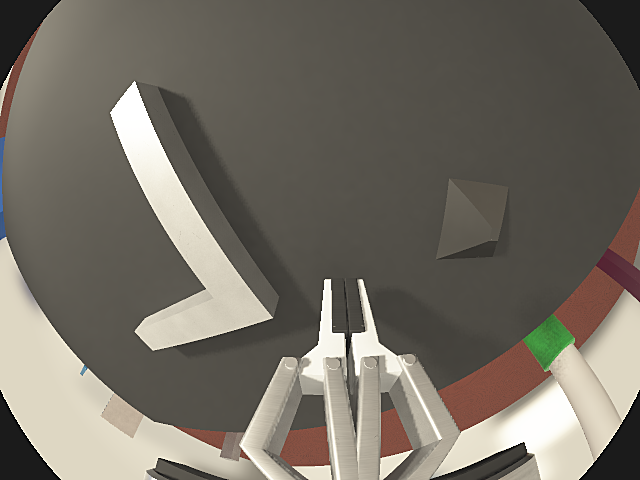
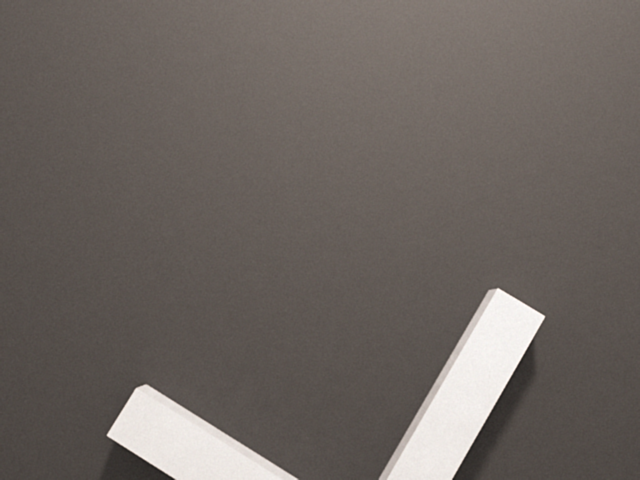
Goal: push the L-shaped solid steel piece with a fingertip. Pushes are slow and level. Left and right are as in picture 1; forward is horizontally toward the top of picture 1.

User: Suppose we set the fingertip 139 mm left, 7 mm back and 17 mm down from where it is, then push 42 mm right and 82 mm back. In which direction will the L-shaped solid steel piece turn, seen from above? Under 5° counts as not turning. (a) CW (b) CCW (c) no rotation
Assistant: b
